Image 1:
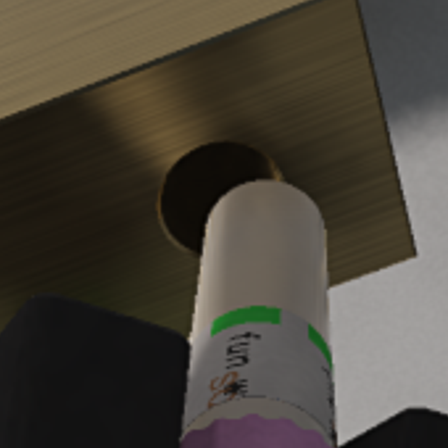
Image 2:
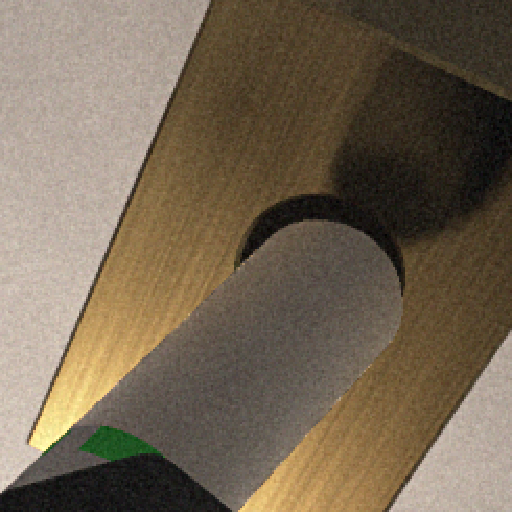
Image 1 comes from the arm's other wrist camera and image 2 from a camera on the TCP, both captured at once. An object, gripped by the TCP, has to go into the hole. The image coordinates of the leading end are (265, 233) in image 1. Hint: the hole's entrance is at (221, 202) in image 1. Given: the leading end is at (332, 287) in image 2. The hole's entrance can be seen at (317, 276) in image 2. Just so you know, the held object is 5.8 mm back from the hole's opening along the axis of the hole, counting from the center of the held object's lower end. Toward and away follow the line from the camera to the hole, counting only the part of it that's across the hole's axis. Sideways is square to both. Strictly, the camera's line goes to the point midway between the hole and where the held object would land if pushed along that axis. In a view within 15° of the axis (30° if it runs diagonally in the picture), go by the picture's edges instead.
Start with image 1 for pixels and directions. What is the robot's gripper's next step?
Swing the object's back end 10° to the right and 9° away from the viewer, pivoting on its leading end. Move the object 3 mm to the left and 2 mm toward the viewer. Then guide it straight in.
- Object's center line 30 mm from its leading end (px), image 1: (258, 393)
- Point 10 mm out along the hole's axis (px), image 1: (240, 252)
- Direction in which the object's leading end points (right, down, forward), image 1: [0.08, -0.56, 0.83]
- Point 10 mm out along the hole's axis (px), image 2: (277, 336)
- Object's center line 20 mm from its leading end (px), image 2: (180, 443)
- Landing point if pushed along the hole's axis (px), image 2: (353, 253)
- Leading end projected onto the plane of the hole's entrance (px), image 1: (253, 205)
